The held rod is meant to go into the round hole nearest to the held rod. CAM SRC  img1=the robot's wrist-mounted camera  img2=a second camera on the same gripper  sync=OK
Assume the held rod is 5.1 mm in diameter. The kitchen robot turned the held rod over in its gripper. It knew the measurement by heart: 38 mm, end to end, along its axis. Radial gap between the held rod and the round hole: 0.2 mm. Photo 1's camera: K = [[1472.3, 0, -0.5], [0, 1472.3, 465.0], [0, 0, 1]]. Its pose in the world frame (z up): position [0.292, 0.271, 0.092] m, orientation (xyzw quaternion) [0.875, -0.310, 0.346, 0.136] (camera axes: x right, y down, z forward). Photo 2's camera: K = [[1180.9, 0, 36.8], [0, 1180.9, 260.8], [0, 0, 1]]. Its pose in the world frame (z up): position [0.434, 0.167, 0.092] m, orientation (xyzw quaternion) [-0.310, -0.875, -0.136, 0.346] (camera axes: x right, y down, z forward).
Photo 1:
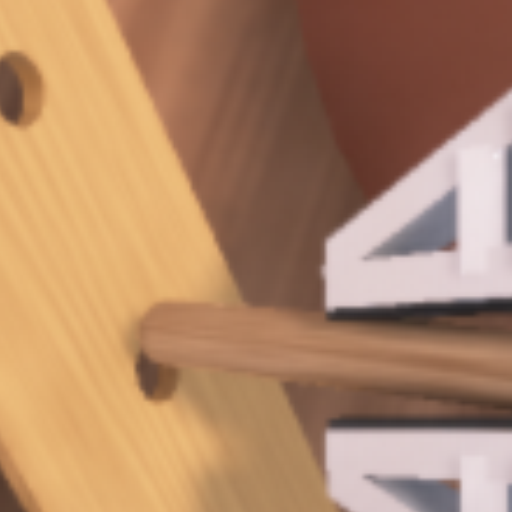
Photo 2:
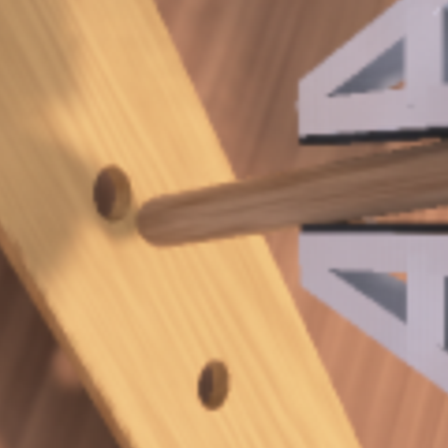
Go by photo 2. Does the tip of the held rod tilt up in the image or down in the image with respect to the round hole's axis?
down
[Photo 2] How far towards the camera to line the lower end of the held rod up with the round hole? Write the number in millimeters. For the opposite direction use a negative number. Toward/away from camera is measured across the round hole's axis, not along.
+3
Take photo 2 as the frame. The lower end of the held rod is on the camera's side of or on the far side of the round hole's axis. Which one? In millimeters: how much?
far side, 3 mm
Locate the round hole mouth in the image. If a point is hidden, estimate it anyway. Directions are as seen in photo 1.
(158, 369)
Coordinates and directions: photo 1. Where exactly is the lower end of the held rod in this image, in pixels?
(146, 329)
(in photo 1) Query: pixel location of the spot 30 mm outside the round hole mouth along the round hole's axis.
(505, 358)
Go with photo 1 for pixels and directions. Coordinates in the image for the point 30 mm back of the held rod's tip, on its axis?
(501, 369)
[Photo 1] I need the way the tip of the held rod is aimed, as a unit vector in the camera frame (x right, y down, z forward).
[-0.70, -0.15, 0.70]
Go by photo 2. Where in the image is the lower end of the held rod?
(143, 225)
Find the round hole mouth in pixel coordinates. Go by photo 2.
(113, 193)
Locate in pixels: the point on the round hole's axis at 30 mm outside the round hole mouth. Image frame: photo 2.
(395, 186)
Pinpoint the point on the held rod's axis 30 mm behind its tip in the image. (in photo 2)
(423, 177)
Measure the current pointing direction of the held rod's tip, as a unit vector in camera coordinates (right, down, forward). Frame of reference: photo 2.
[-0.67, 0.10, 0.73]
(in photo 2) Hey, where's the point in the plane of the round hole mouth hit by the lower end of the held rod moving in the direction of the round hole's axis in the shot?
(133, 225)
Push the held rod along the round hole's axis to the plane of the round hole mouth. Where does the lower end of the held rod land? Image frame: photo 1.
(133, 330)
